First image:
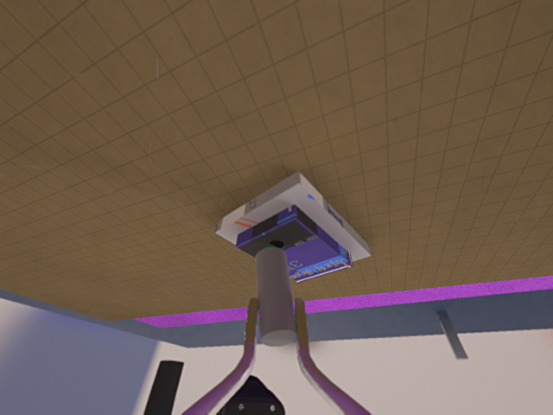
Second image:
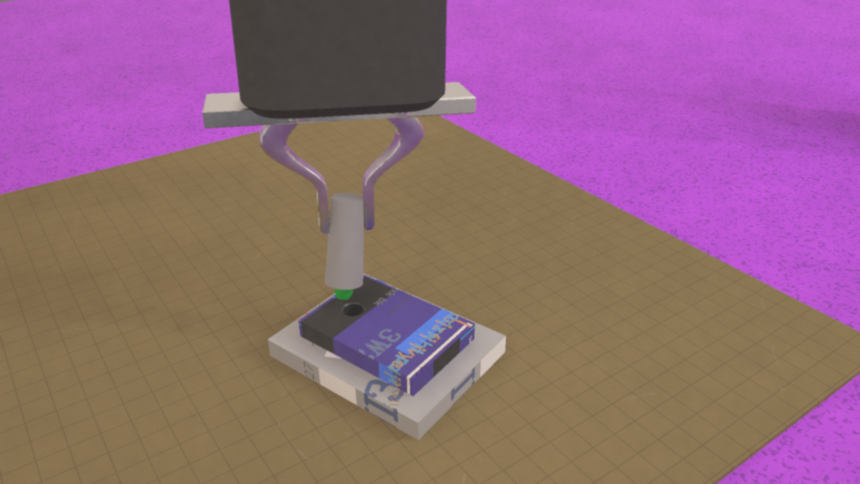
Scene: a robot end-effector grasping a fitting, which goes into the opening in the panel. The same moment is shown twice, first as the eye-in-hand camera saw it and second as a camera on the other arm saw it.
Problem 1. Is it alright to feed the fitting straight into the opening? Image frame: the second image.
No. Swing the fitting's rear end 7° to the left and 12° toward the viewer, pivoting on its tip. Shift the fitting 3 mm to the right and 3 mm toward the viewer. Then guide it straight in.
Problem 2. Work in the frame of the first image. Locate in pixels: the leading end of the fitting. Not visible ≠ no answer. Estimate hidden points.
(269, 248)
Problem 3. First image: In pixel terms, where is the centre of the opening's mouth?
(276, 245)
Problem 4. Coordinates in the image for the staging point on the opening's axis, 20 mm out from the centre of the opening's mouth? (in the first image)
(275, 283)
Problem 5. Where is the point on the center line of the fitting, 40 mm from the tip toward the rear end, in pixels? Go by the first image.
(279, 336)
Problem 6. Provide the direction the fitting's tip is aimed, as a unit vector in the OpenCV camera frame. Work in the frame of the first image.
[-0.10, -0.58, 0.80]
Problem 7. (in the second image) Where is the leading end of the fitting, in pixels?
(343, 297)
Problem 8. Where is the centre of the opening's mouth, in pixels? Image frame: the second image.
(353, 309)
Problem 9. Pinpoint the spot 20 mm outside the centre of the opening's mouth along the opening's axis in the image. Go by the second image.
(349, 266)
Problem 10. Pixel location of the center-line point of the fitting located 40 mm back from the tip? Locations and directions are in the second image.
(347, 199)
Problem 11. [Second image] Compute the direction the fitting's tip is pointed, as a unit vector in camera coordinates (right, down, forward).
[-0.08, 0.94, 0.32]
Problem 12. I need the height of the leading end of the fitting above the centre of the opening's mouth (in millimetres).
4 mm
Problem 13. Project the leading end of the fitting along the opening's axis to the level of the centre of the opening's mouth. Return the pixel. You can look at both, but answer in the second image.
(343, 305)
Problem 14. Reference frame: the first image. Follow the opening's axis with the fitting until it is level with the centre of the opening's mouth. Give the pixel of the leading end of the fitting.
(270, 241)
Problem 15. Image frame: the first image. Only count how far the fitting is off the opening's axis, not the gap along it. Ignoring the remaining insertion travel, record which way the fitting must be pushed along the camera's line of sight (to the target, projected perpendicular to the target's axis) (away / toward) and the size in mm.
Away, 3 mm
